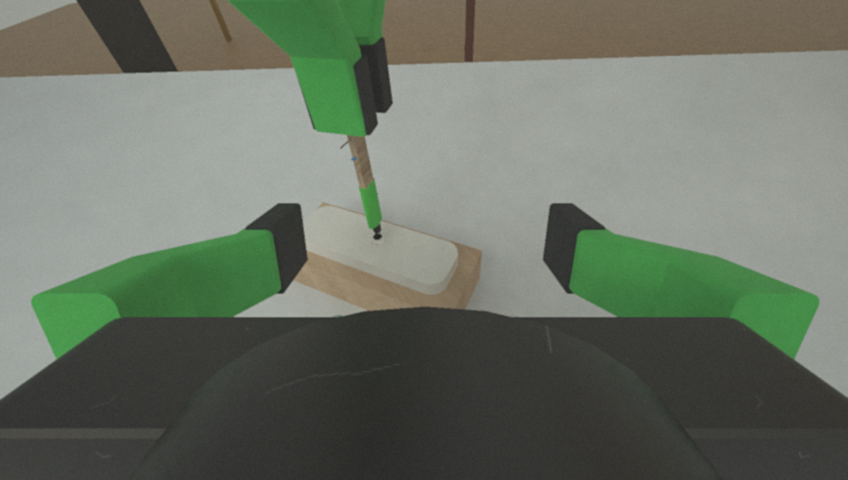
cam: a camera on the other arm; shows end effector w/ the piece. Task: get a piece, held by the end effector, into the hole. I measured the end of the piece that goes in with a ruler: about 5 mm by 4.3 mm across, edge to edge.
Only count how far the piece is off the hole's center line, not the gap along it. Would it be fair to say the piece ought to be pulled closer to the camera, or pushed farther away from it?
pulled

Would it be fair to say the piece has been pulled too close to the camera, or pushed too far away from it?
pushed

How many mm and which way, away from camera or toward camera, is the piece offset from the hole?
1.7 mm away from the camera.
